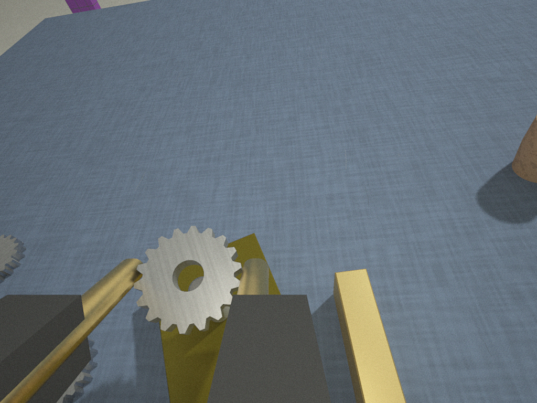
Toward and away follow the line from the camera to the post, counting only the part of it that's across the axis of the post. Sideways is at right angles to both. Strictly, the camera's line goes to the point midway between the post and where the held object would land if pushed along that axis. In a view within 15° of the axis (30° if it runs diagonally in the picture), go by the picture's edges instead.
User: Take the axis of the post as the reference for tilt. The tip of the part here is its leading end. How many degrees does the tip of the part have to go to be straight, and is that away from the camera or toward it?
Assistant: 14°, toward the camera
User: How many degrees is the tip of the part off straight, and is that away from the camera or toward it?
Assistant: 14°, away from the camera
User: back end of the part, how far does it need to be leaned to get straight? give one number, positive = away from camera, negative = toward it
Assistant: +14°
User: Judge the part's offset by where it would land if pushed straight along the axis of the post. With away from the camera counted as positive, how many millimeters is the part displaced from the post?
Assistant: 2 mm
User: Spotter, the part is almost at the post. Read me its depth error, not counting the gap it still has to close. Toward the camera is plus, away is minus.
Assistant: -2 mm
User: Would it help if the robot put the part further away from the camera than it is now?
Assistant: No
